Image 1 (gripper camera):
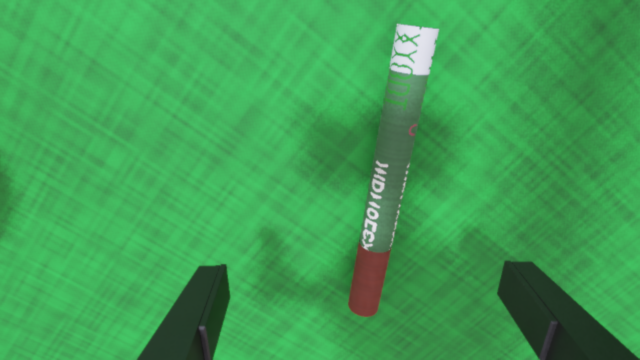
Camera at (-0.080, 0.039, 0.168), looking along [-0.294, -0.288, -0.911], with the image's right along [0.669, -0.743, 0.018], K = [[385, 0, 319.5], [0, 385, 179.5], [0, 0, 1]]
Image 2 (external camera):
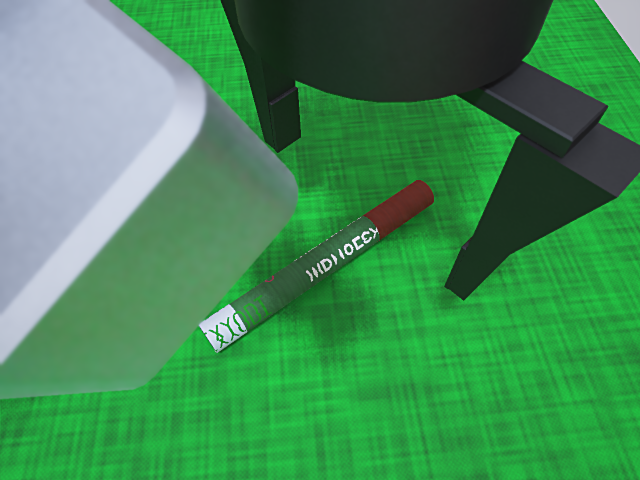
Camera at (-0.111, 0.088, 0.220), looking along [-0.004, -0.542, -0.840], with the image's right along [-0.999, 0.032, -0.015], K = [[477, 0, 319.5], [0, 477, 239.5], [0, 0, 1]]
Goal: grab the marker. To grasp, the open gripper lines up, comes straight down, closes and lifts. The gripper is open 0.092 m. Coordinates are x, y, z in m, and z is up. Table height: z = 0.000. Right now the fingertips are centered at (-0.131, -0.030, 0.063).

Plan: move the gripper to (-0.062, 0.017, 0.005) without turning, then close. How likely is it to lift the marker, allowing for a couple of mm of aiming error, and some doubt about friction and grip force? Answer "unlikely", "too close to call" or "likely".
too close to call
